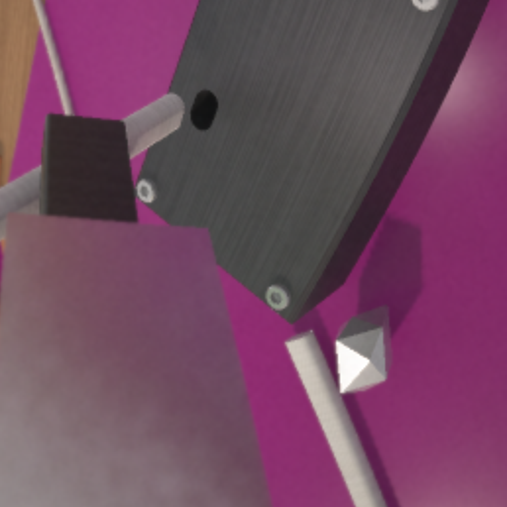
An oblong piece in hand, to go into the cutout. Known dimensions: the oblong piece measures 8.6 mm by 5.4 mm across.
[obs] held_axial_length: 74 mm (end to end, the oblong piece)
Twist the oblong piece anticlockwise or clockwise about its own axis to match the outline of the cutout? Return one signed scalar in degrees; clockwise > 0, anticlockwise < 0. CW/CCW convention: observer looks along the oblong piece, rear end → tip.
1
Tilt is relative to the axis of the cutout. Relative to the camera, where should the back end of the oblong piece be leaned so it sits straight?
Away from the camera
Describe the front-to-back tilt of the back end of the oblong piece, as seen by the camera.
Leaning toward the camera
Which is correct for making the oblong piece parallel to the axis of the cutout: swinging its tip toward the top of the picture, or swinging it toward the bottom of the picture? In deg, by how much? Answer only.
Down, 12°
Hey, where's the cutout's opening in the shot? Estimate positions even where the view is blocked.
[203, 110]
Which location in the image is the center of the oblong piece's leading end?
[172, 111]
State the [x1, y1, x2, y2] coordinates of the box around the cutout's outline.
[190, 89, 218, 130]
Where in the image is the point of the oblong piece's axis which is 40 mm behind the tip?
[43, 188]
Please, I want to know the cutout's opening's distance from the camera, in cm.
15.3 cm
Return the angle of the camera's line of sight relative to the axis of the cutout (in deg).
38°
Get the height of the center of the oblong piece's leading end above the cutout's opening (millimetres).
11.0 mm
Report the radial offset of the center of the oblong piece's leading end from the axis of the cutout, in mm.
1.3 mm
